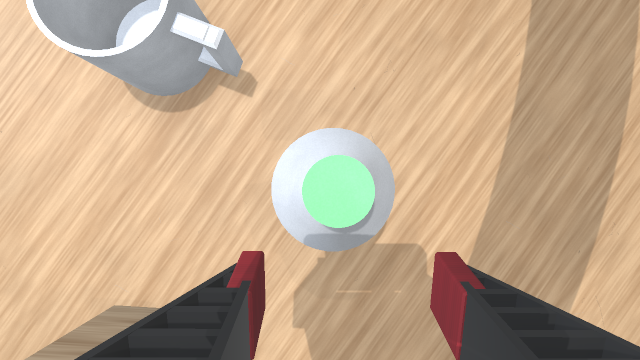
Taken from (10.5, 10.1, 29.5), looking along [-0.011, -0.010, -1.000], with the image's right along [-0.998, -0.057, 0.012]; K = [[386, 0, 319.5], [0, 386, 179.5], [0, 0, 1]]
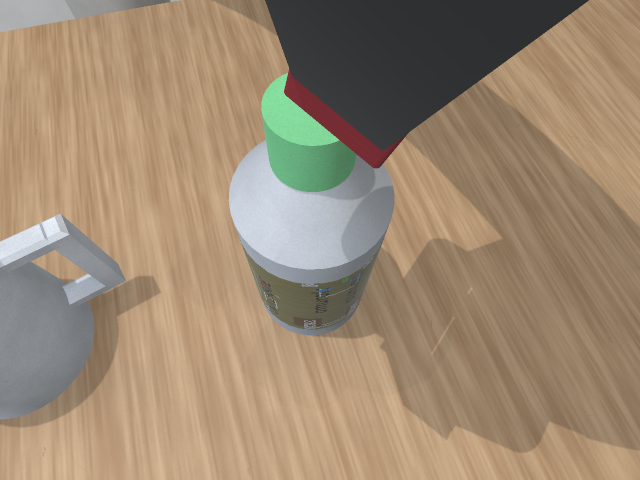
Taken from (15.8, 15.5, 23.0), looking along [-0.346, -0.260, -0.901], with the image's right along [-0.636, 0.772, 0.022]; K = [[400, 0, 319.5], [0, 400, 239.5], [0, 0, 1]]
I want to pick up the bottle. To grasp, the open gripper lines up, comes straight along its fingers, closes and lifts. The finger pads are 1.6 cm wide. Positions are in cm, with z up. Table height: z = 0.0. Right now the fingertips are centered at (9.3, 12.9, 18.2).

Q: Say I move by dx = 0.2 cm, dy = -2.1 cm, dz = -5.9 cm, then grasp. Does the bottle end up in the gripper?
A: Yes.

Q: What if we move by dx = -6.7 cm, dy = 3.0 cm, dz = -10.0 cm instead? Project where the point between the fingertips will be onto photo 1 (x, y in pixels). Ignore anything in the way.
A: (450, 295)

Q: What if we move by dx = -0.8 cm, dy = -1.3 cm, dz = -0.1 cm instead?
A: (376, 237)

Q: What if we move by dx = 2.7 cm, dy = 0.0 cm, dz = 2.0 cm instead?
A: (245, 294)
